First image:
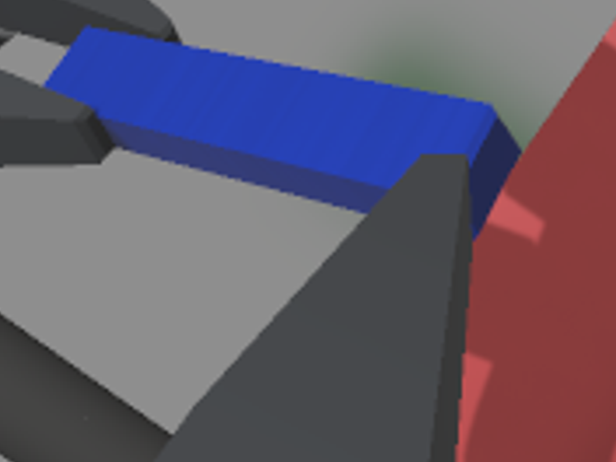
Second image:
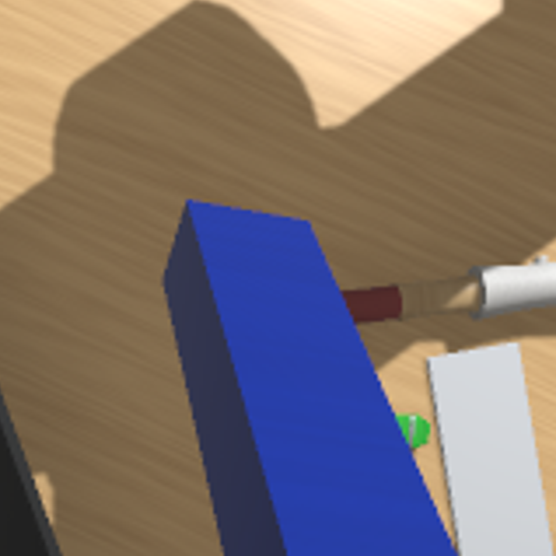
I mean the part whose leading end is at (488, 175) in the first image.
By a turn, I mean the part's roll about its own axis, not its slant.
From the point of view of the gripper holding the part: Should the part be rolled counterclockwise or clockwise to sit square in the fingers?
Counterclockwise
